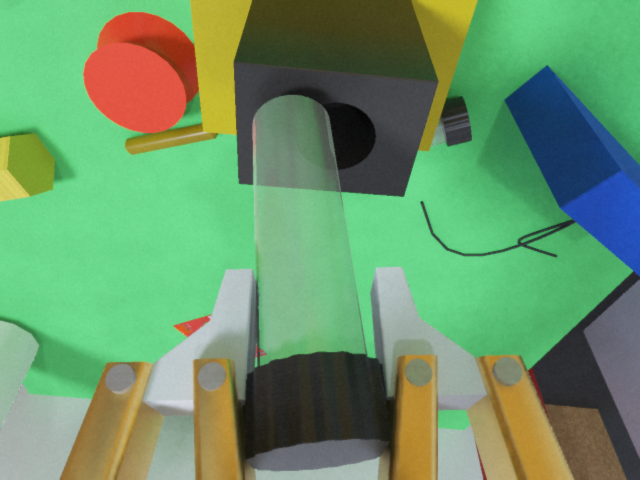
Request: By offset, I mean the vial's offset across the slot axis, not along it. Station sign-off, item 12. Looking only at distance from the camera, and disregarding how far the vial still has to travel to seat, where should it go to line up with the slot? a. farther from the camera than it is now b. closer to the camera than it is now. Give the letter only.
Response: a

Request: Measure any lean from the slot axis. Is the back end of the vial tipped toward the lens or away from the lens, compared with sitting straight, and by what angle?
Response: Away from the lens, 9°

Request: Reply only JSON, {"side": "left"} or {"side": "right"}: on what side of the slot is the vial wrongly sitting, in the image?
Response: {"side": "left"}

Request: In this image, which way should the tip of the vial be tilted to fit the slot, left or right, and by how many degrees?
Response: Right, 7 degrees

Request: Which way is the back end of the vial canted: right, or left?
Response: It's canted right.

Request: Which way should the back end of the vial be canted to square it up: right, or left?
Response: It should be canted left.
